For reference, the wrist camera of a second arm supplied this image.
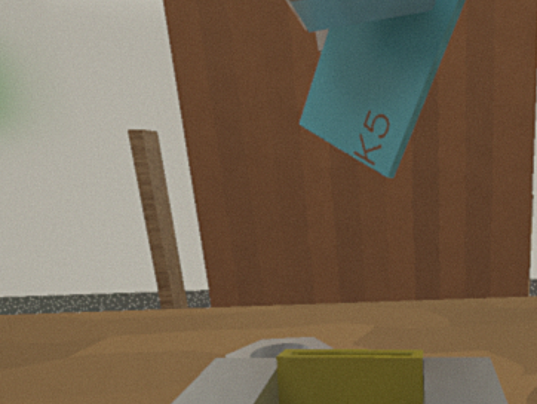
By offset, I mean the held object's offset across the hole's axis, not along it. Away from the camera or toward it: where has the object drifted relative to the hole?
Away from it

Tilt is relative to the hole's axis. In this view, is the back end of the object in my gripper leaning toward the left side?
No

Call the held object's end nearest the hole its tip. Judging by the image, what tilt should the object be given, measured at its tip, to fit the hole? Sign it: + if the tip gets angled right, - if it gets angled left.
22°

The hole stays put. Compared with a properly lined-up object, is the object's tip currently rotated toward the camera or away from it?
The tip is rotated 17° away from the camera.
